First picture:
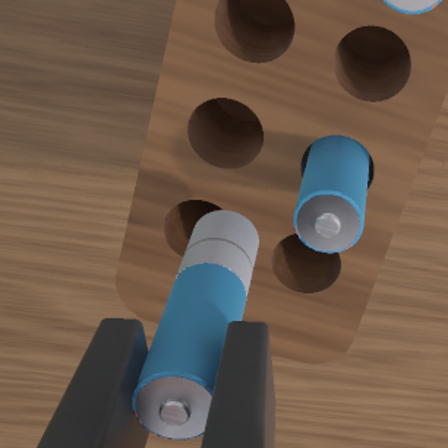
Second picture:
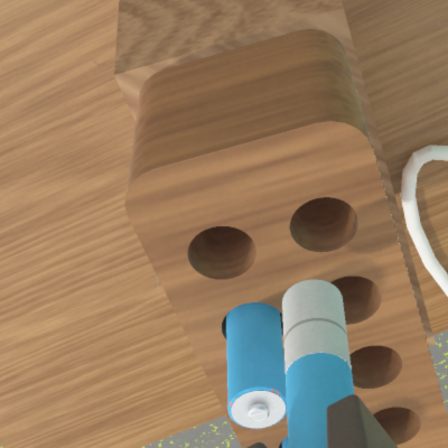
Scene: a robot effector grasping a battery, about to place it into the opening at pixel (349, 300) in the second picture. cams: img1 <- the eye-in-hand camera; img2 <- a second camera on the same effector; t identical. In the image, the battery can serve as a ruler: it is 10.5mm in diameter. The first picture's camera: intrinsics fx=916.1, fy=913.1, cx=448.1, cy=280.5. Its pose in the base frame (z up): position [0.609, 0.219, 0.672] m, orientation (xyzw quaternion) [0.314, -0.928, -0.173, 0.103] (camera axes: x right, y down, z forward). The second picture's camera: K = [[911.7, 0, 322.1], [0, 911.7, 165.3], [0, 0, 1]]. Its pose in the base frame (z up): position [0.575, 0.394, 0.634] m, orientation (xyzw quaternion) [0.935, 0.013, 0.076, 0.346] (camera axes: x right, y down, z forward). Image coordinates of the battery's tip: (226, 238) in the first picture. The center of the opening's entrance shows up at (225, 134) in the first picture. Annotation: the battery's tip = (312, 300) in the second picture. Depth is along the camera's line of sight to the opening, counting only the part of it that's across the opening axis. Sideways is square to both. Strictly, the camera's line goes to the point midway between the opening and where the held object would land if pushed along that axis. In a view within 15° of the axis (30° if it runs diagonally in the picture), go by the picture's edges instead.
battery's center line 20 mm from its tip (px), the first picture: (206, 303)
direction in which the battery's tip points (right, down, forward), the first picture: [-0.07, -0.51, 0.86]
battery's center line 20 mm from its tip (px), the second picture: (319, 388)
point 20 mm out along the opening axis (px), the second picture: (364, 378)
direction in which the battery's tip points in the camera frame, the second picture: [-0.07, -0.56, 0.83]
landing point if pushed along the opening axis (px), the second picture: (306, 259)
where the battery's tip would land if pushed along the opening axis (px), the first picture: (237, 208)

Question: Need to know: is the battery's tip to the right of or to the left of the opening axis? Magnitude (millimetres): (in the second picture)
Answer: 6.7 mm left

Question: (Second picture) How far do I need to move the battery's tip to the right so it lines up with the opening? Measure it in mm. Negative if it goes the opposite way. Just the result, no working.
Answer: 6.7

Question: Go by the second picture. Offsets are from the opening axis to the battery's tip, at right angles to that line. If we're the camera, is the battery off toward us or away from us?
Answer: toward us

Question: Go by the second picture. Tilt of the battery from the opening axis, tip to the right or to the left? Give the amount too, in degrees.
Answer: 2 degrees right

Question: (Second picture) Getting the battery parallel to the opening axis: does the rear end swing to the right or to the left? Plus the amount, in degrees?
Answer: 2 degrees right

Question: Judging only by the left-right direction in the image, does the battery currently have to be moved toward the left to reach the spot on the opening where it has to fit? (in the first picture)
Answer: Yes

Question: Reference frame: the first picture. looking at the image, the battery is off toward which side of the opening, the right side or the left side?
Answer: the right side
